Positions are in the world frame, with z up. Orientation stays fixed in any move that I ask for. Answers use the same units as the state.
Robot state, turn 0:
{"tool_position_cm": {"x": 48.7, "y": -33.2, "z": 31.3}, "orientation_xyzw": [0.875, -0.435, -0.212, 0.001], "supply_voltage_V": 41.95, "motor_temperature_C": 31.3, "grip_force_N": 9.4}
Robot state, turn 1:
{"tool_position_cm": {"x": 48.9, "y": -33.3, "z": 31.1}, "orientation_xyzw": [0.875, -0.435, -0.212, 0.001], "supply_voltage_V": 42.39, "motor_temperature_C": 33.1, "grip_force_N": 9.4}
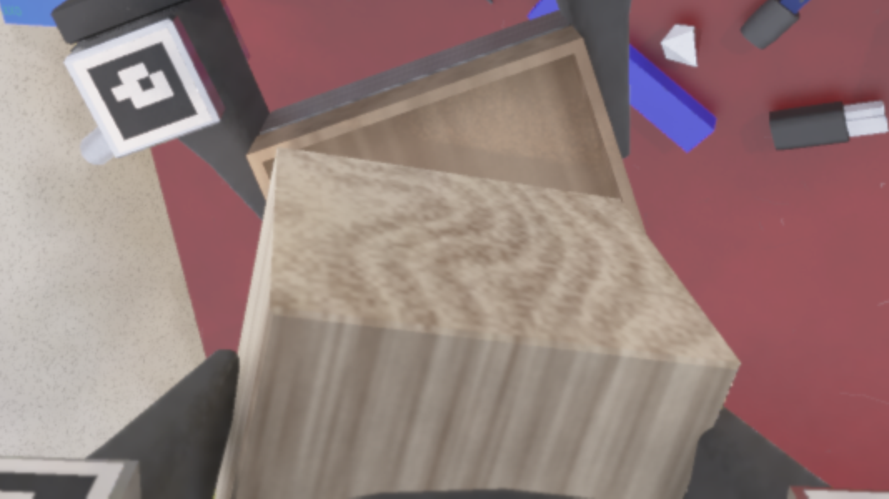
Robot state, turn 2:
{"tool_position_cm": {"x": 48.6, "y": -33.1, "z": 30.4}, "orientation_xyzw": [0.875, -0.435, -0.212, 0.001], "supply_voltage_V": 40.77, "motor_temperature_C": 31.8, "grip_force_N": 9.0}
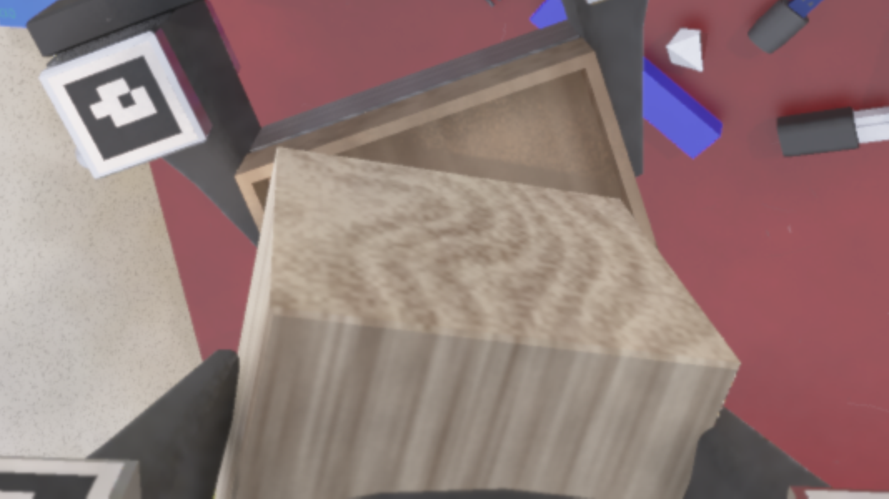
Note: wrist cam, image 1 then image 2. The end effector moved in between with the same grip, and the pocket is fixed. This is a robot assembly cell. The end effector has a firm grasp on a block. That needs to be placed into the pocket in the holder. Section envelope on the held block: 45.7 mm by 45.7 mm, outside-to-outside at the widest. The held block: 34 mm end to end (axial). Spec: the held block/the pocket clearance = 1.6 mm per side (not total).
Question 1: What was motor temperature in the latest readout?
31.8 C
